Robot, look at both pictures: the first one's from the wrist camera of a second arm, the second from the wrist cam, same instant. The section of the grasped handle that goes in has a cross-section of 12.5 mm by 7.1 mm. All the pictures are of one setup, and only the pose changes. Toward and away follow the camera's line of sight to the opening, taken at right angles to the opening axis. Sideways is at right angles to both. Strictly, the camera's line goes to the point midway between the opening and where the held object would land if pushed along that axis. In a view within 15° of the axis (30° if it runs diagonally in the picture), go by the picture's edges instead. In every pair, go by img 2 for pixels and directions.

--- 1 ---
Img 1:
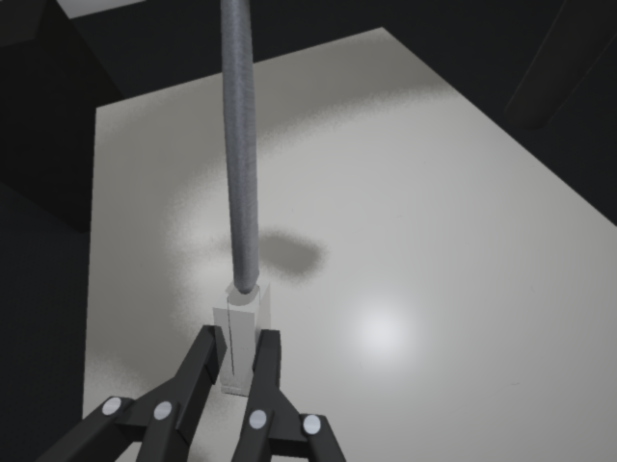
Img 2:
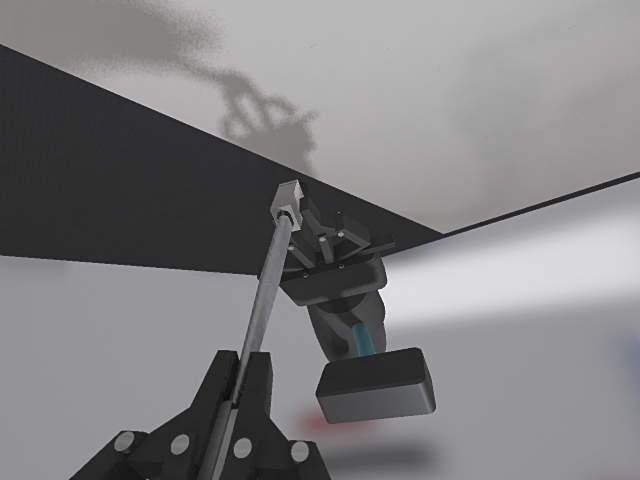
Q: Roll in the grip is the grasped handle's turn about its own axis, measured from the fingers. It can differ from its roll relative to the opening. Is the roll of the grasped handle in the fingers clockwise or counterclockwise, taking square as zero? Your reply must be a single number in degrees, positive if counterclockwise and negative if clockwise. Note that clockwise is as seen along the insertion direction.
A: +17.6

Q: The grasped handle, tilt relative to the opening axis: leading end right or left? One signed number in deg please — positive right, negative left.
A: -0.1

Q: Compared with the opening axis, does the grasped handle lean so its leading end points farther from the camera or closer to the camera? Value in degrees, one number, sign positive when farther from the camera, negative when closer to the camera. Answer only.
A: 0.0

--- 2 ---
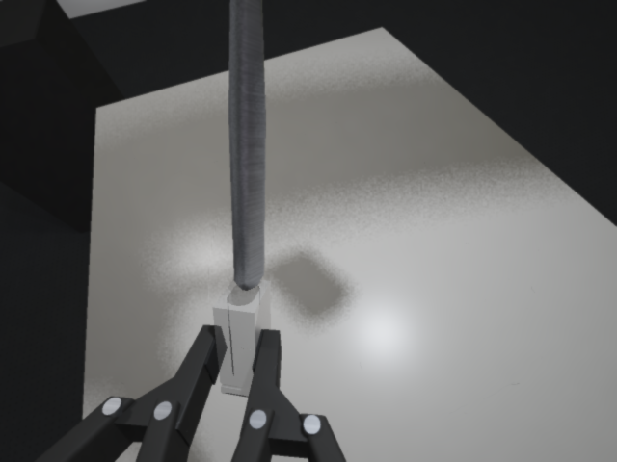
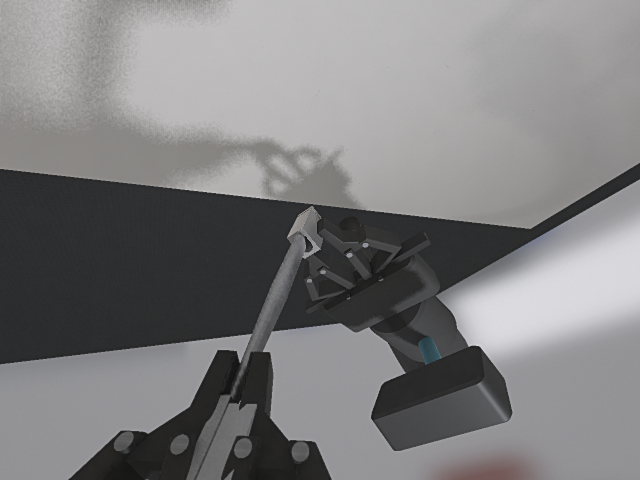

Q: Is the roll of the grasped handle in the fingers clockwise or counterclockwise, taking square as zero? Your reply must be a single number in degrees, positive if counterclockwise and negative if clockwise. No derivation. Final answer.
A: +10.4

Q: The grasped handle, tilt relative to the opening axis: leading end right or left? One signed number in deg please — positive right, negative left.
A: +0.6

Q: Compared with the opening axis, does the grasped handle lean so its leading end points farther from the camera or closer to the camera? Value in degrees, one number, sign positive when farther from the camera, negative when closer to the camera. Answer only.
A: +1.5

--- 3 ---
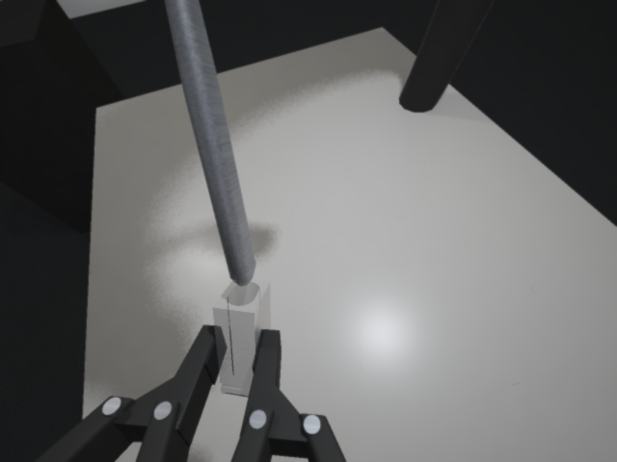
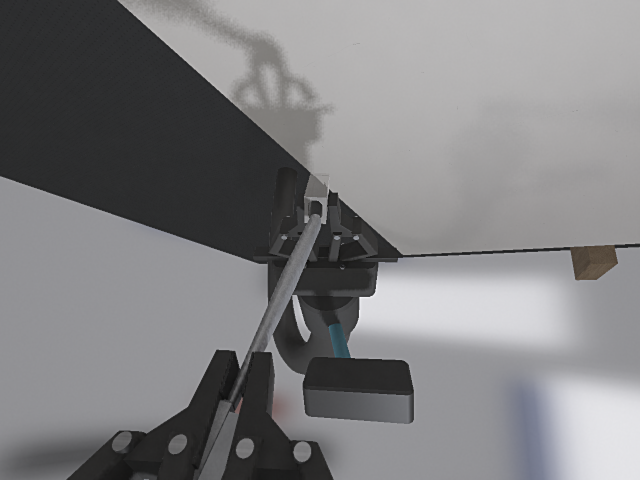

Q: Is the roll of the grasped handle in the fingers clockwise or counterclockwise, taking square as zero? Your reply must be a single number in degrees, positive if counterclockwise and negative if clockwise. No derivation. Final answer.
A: +0.1

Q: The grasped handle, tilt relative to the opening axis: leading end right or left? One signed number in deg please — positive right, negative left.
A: +8.5

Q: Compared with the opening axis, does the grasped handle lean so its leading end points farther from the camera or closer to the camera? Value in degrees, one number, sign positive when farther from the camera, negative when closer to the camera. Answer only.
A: -2.6
